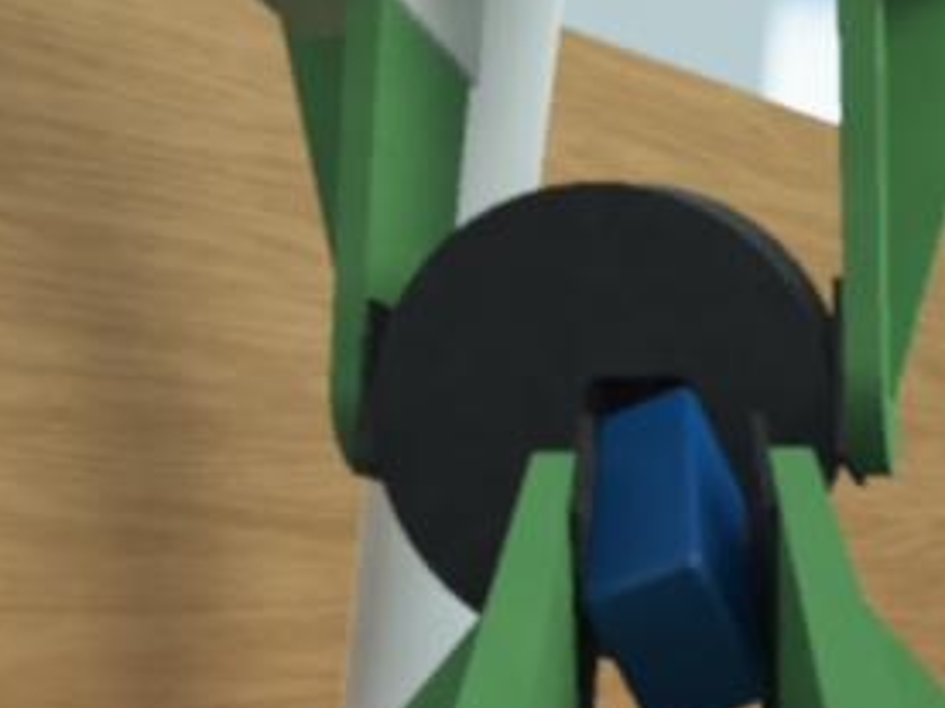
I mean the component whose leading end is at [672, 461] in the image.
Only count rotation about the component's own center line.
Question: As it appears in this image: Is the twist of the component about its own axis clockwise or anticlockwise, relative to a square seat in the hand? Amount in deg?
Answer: Anticlockwise, 22.9°

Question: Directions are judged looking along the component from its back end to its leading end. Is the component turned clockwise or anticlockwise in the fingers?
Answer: Anticlockwise
